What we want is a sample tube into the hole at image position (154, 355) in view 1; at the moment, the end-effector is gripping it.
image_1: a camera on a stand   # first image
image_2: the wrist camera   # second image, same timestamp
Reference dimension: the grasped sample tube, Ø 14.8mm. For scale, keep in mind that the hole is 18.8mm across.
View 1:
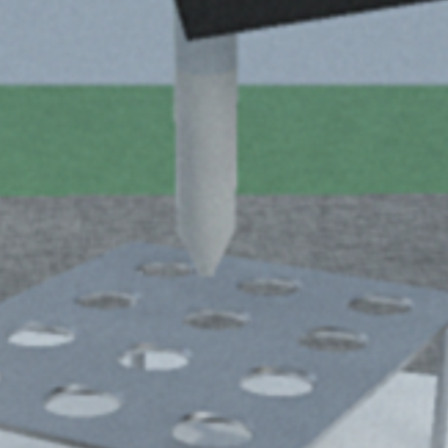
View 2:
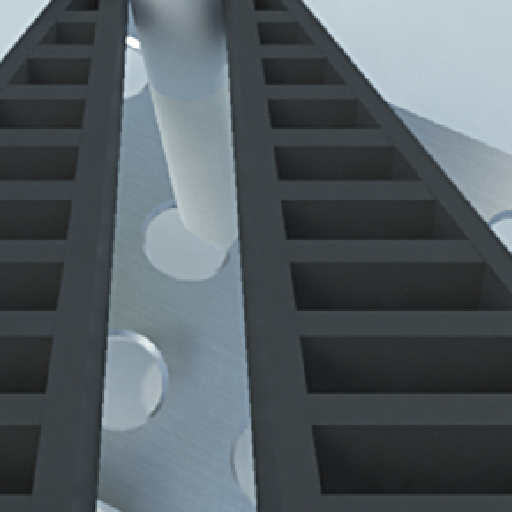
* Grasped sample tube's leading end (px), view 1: (206, 273)
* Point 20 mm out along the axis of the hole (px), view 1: (154, 282)
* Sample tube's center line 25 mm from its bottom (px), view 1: (206, 185)
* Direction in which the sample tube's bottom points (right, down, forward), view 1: [0.01, 0.73, 0.68]
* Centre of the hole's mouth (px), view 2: (187, 238)
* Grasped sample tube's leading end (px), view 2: (222, 241)
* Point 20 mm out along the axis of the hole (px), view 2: (201, 188)
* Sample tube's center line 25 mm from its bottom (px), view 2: (209, 171)
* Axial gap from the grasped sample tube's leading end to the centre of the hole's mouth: 21.7 mm
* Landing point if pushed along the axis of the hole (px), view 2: (205, 293)
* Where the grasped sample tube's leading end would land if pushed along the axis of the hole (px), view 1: (204, 352)
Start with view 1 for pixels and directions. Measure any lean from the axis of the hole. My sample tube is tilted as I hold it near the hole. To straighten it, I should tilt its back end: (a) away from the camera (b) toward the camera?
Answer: a
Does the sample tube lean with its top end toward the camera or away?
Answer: toward
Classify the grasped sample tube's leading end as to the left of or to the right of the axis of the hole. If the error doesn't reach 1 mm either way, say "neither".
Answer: Right
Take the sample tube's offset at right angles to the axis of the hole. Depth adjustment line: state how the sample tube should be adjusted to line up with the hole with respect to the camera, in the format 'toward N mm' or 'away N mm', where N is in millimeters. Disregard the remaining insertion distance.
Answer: toward 3.0 mm
